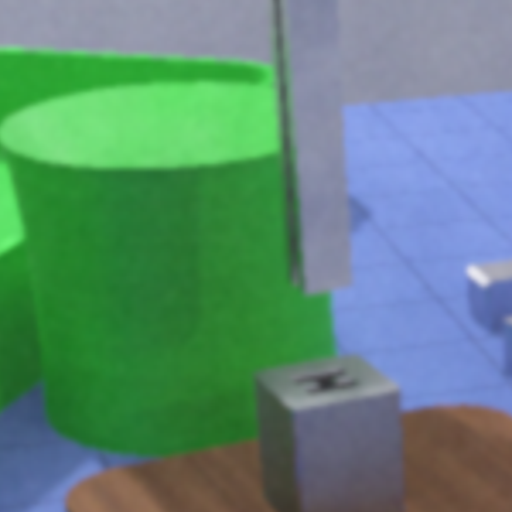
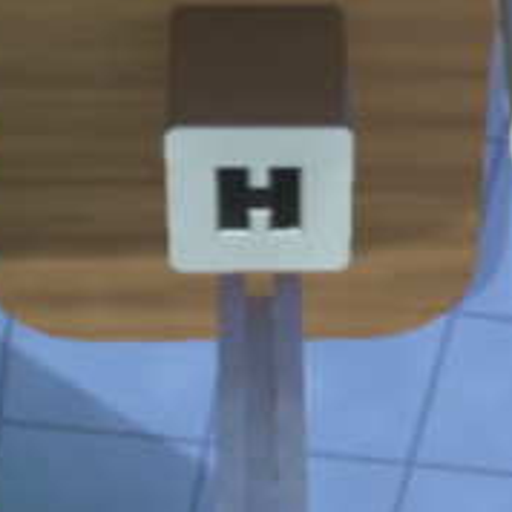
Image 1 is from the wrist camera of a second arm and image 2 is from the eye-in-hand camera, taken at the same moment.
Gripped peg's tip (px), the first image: [320, 283]
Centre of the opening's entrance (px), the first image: [326, 380]
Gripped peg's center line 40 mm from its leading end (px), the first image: [302, 6]
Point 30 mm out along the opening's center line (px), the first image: [314, 185]
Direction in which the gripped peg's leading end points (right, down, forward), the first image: [0.01, 0.87, 0.49]
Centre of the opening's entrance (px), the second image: [259, 201]
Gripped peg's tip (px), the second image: [259, 304]
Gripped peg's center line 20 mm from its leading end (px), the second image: [261, 459]
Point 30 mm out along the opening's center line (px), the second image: [262, 416]
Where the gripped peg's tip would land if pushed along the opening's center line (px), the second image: [258, 200]
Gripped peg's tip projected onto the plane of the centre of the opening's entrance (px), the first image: [326, 380]
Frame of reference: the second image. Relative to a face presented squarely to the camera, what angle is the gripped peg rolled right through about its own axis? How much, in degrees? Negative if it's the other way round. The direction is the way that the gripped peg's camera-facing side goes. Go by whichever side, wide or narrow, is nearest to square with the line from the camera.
0
